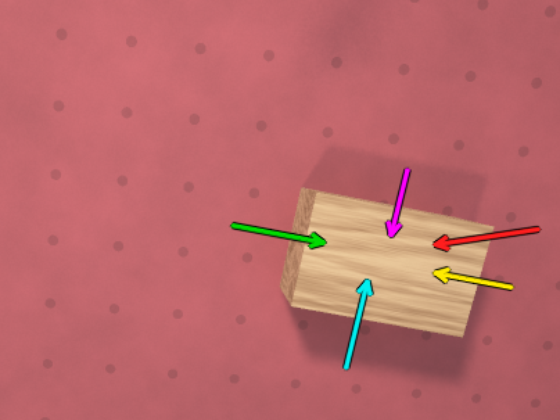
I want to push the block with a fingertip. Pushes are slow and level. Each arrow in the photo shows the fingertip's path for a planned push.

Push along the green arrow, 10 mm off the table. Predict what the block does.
It slides along with almost no turn.
